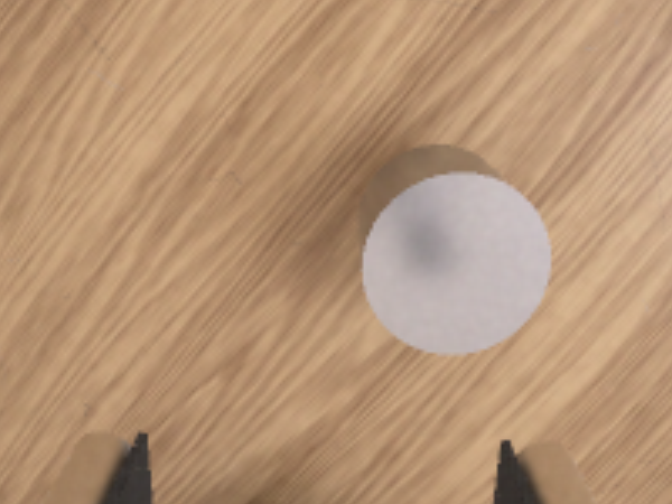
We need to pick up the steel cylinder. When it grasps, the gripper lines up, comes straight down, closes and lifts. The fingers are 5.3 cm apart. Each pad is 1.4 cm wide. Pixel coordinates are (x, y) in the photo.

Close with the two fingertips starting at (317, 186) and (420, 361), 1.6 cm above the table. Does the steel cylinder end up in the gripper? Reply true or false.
false
